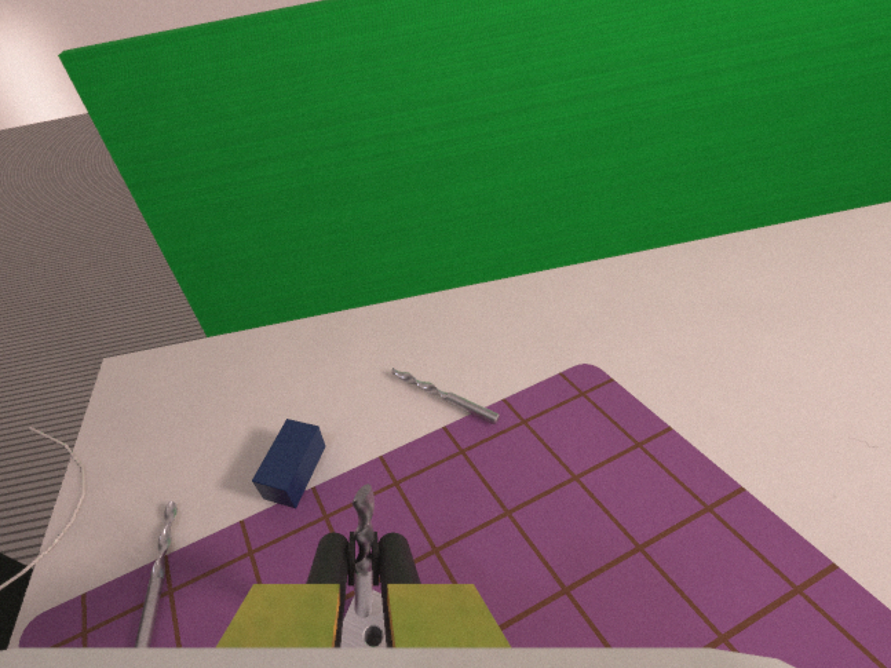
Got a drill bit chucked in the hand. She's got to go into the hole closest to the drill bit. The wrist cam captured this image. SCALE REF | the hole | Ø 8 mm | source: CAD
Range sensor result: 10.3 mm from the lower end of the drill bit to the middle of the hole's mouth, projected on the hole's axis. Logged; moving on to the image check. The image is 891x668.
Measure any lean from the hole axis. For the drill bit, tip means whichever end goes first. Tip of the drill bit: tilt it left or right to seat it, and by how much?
Right by 7°
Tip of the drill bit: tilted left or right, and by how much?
Left by 7°
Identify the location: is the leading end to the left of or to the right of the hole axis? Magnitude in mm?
3 mm left
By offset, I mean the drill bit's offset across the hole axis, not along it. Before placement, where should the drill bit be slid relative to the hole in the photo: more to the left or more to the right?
It should be slid more to the right.
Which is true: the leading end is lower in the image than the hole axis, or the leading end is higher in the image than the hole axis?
higher
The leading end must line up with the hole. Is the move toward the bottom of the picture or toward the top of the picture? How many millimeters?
8 mm down
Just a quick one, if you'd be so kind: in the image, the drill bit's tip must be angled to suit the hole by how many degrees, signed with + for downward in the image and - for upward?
-9°
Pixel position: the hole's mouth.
(373, 635)
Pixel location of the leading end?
(363, 609)
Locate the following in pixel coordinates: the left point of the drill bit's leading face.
(356, 609)
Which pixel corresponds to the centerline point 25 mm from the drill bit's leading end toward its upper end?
(363, 581)
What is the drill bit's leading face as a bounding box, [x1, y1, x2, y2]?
[356, 603, 370, 616]
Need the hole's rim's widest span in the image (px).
21
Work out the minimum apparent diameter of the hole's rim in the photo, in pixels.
18
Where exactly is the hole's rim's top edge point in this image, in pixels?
(373, 625)
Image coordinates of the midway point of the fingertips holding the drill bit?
(363, 547)
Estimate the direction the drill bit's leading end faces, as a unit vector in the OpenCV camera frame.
[0.00, 0.76, 0.65]
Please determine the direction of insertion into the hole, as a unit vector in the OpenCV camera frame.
[0.12, 0.64, 0.76]
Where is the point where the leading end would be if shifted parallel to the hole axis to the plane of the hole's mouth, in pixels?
(366, 616)
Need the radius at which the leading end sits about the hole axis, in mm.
8
